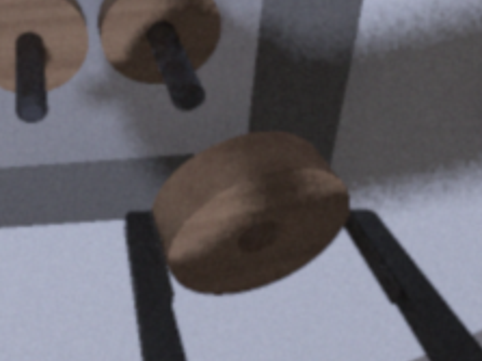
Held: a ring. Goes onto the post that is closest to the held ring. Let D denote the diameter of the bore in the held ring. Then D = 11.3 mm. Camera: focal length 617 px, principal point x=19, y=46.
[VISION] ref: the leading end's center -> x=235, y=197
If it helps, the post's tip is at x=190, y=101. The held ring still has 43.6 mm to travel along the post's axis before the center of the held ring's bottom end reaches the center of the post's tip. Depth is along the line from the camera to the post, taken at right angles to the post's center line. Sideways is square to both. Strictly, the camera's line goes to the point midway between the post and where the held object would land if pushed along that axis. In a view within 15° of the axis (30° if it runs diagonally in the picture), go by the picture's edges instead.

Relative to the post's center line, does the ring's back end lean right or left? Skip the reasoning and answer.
right
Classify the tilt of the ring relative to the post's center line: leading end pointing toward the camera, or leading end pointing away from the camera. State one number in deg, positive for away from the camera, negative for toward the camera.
-9.9
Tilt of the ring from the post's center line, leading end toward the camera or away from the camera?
toward
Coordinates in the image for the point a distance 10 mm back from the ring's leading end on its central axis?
x=254, y=229
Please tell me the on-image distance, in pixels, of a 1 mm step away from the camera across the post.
2.6
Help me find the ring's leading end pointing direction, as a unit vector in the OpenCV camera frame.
[-0.19, -0.56, 0.80]
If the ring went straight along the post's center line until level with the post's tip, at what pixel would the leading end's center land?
x=193, y=101
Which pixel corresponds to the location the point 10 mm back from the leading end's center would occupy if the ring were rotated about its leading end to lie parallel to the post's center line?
x=248, y=227
